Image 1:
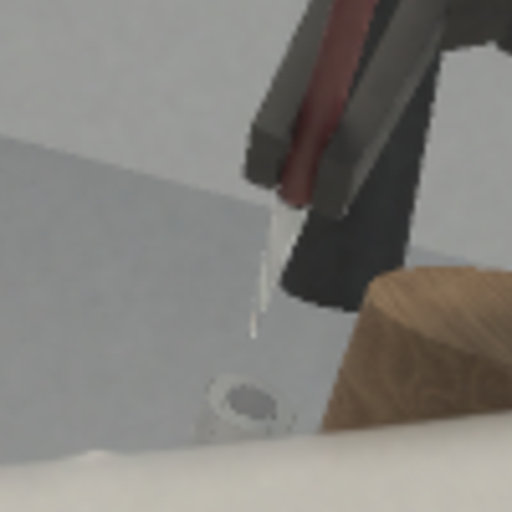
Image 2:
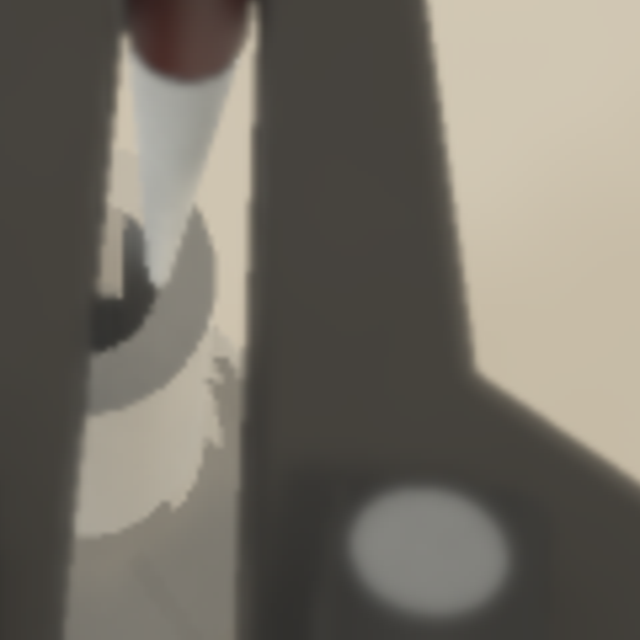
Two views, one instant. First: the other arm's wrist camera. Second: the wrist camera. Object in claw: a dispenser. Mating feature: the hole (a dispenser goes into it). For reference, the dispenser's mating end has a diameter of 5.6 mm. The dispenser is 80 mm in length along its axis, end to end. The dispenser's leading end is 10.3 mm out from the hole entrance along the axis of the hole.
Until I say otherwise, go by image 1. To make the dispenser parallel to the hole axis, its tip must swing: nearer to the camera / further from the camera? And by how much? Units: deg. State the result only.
nearer, 6 deg
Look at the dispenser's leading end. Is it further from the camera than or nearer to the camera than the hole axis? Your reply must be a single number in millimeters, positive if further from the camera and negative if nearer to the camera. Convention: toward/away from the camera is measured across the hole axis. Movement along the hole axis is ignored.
3.3
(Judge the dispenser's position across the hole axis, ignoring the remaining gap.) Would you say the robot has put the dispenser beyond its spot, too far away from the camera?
Yes
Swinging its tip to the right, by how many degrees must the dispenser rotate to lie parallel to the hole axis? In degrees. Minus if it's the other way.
-2
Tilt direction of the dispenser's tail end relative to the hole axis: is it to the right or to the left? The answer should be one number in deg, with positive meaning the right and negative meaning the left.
-2
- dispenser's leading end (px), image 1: (250, 334)
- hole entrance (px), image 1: (251, 402)
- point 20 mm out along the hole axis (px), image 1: (288, 306)
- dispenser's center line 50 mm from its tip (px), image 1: (331, 79)
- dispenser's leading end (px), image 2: (159, 275)
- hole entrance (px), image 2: (81, 276)
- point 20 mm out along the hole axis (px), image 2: (79, 157)
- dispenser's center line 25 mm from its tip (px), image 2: (182, 61)
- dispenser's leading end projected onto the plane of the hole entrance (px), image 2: (156, 330)
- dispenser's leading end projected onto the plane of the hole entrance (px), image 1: (232, 383)
